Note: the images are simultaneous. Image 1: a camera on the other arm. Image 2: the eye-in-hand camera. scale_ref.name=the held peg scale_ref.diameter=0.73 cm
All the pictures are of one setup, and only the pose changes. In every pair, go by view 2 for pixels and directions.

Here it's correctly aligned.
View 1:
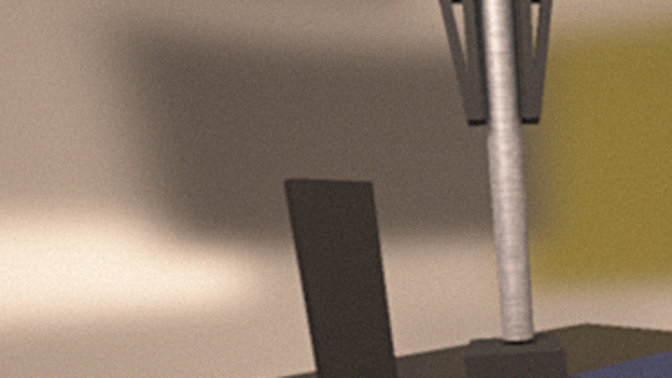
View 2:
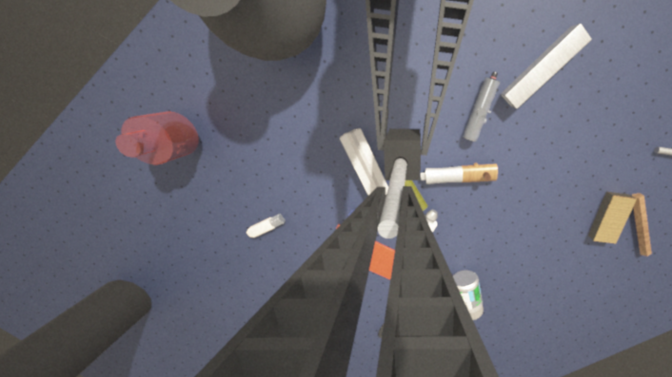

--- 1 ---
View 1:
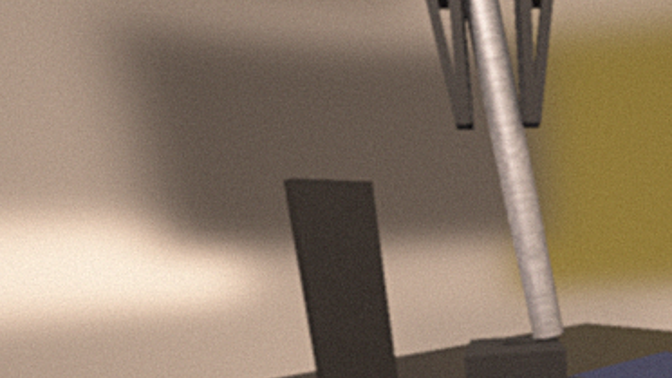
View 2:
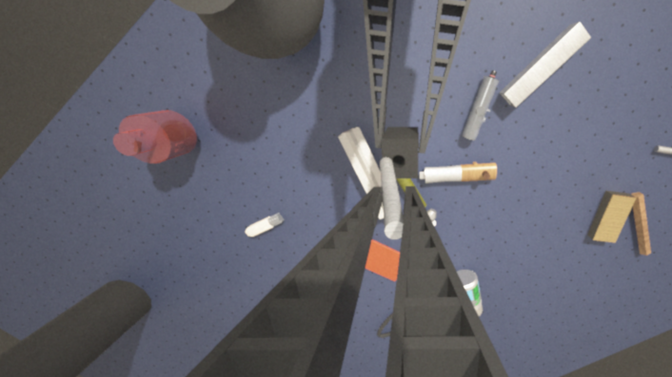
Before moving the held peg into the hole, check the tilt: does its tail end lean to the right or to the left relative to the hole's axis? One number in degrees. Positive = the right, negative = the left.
8
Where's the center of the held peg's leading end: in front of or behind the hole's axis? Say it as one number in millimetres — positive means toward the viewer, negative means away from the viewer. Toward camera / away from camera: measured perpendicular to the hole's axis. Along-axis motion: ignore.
-2.5

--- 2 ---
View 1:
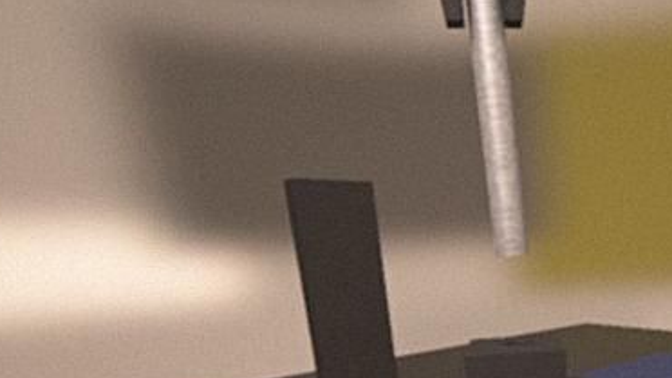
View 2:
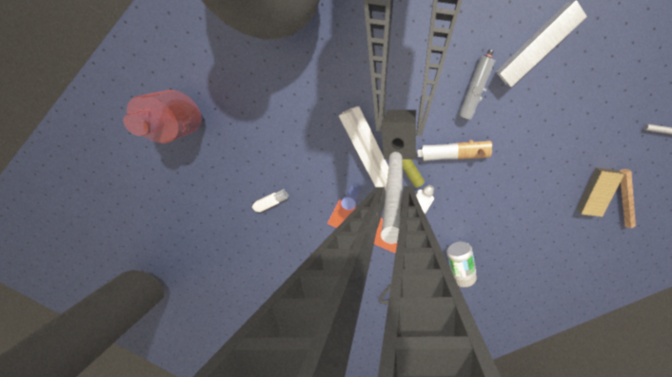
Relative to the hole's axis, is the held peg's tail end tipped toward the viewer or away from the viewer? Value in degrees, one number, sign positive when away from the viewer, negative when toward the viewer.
-1
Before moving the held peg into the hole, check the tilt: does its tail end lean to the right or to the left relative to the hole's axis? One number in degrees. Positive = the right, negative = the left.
3
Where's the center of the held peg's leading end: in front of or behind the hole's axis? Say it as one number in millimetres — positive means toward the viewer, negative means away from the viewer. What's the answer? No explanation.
-1.6

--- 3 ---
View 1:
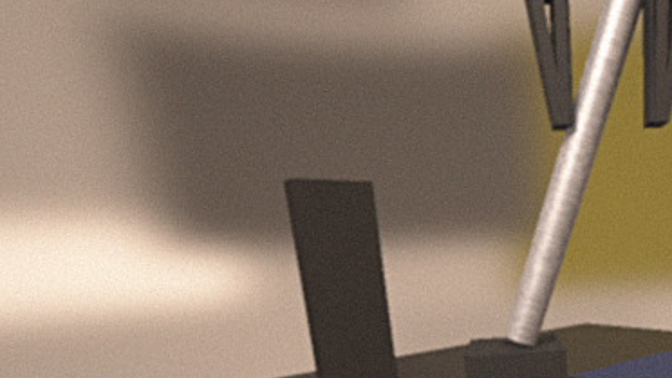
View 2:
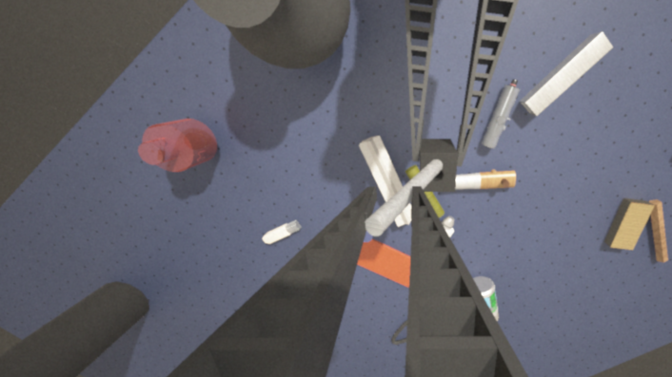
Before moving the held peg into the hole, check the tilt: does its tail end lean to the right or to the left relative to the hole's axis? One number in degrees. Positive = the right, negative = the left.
-21
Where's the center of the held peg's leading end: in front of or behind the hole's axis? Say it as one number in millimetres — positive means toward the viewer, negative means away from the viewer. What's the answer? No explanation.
6.6

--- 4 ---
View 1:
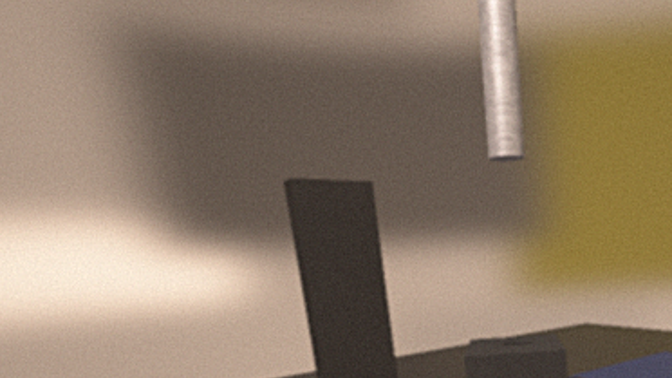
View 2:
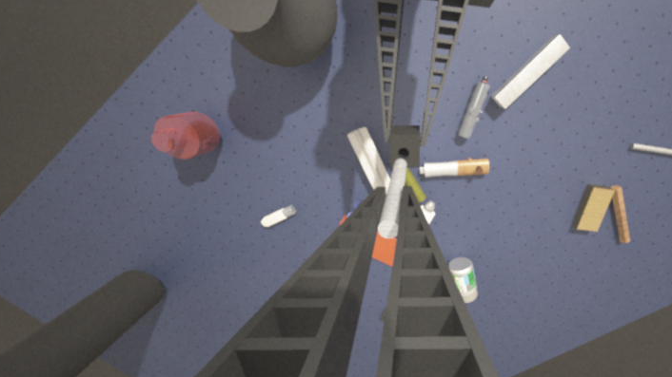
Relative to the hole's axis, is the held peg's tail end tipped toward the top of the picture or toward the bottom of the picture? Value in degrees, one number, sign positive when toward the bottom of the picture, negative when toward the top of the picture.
0
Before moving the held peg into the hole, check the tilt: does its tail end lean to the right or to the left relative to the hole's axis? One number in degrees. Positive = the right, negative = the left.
0
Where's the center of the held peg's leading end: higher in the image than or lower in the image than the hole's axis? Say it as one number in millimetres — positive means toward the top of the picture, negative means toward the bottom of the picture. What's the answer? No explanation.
4.0

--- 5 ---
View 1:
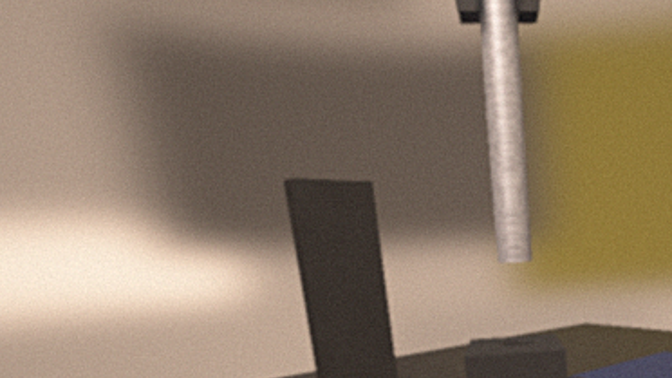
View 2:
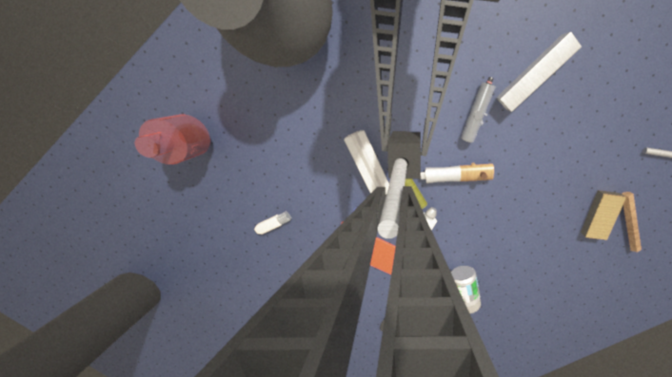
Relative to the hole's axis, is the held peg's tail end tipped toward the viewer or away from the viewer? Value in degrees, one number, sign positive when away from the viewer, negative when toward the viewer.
0
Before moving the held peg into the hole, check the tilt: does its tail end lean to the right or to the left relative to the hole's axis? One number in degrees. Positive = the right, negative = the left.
0
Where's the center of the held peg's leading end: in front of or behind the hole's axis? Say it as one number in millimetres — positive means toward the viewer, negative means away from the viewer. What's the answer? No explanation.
5.1
